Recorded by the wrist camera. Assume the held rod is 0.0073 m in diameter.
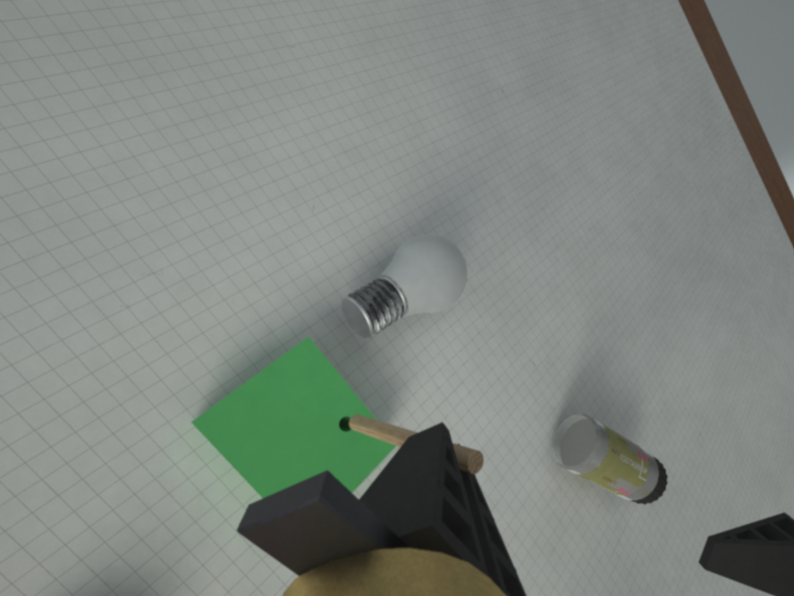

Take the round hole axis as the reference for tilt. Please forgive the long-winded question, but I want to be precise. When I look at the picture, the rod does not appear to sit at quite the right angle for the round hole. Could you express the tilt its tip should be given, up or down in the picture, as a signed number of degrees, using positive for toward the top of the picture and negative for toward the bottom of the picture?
-8°

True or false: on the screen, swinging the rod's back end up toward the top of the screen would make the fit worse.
False

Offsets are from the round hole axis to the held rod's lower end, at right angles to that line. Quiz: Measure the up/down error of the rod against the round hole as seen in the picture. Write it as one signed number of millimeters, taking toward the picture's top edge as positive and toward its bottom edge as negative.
+1 mm

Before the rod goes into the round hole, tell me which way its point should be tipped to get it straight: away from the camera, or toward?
Away

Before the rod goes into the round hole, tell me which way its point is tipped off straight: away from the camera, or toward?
Toward
